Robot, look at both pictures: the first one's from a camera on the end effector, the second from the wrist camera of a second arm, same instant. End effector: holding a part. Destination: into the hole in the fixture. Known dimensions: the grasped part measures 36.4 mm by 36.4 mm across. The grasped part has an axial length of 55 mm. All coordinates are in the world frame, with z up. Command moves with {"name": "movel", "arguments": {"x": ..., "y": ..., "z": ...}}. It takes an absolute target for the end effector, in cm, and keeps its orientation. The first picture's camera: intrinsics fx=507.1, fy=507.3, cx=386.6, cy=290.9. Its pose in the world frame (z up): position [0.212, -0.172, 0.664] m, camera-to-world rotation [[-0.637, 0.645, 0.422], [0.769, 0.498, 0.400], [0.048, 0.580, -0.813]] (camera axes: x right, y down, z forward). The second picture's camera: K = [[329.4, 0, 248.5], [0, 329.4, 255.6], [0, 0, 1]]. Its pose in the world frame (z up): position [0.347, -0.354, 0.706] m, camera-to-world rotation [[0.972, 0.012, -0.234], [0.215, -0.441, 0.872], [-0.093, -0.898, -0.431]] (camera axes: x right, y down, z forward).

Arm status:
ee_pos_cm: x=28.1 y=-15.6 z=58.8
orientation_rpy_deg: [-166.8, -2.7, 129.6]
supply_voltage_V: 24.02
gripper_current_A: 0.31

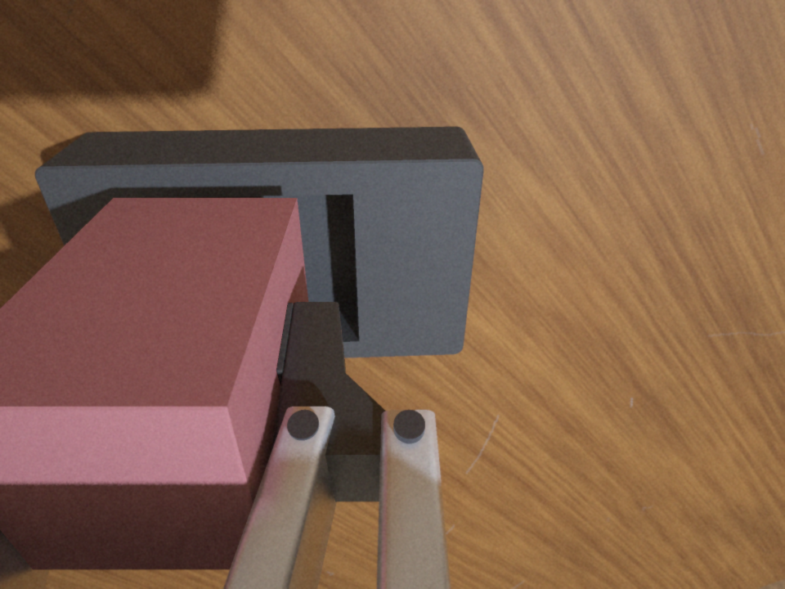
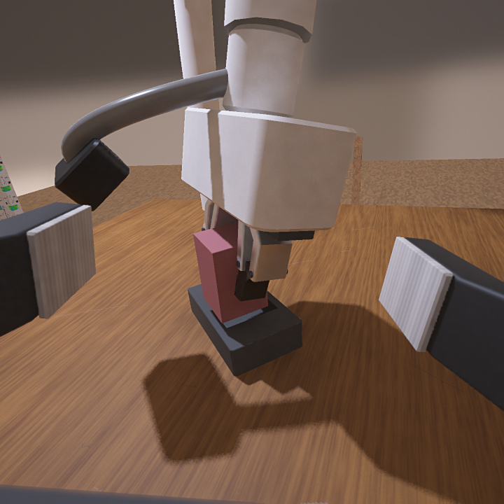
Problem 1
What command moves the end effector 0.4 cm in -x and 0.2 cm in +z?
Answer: {"name": "movel", "arguments": {"x": 27.7, "y": -15.6, "z": 59.0}}
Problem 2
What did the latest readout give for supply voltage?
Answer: 24.02 V
